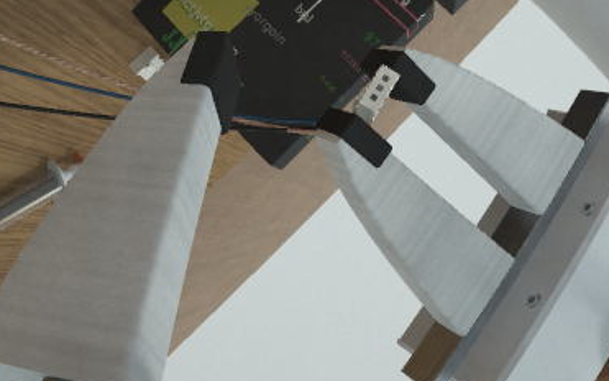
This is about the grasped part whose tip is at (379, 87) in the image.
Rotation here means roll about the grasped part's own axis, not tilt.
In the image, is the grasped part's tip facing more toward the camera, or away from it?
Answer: toward
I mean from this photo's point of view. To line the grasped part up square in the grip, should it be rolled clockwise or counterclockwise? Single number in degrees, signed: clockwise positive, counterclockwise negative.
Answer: +5
